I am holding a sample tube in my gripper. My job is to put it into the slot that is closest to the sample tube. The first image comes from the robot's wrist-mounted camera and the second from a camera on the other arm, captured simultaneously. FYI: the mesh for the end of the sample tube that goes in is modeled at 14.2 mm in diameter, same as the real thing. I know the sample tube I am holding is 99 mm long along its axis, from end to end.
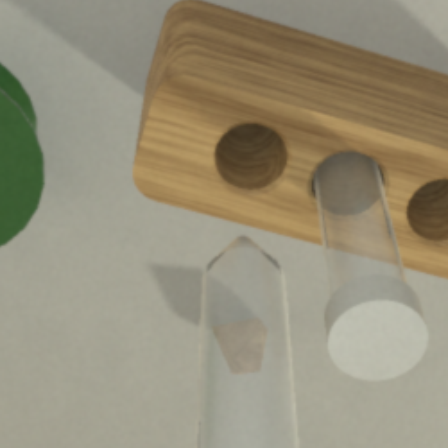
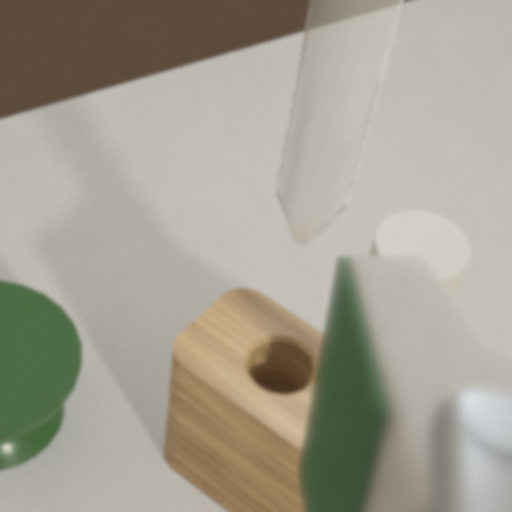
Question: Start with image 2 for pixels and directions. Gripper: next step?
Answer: Move the sample tube 1.7 mm to the right and 2.7 mm toward the viewer. Then slide it straight in.
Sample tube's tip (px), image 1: (242, 244)
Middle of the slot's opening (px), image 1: (250, 159)
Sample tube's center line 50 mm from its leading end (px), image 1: (246, 430)
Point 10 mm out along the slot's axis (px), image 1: (251, 182)
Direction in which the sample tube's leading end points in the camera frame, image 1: [-0.01, -0.56, 0.83]
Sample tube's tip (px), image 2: (302, 238)
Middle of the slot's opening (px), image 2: (281, 364)
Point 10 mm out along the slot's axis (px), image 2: (287, 337)
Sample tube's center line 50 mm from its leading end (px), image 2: (351, 21)
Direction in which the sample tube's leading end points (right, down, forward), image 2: [-0.05, 0.58, 0.81]
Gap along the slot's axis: 37.7 mm
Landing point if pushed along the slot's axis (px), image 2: (276, 353)
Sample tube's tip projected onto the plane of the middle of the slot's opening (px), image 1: (240, 148)
